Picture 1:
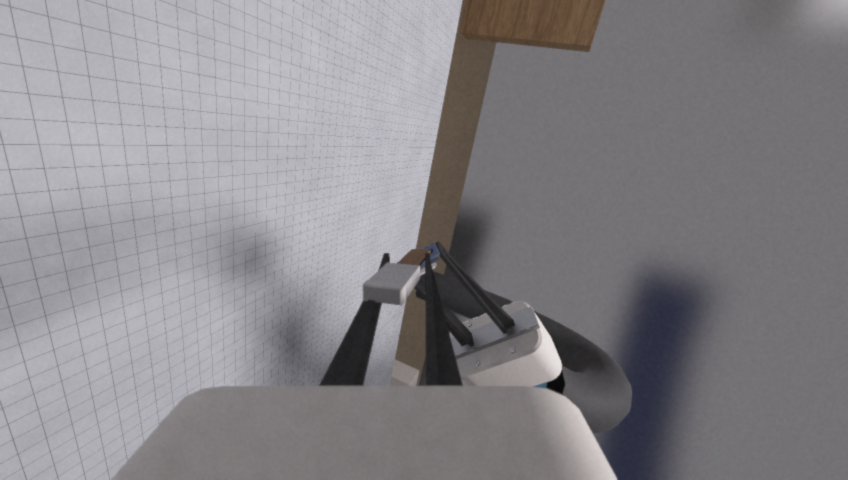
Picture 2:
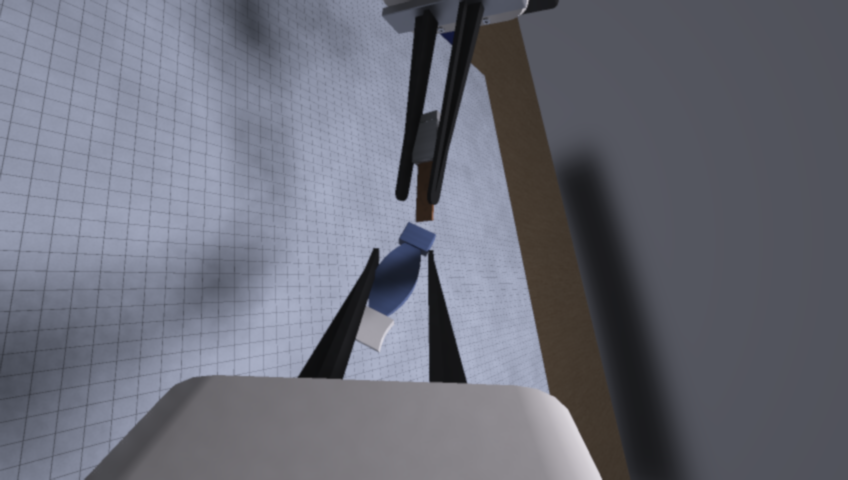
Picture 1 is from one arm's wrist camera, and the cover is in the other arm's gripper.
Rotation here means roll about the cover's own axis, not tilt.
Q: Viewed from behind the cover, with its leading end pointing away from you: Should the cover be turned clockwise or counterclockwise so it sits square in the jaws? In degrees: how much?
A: 3° counterclockwise
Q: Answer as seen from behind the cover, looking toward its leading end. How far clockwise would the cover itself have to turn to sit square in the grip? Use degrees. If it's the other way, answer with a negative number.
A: -3
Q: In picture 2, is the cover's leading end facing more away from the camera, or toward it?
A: Away
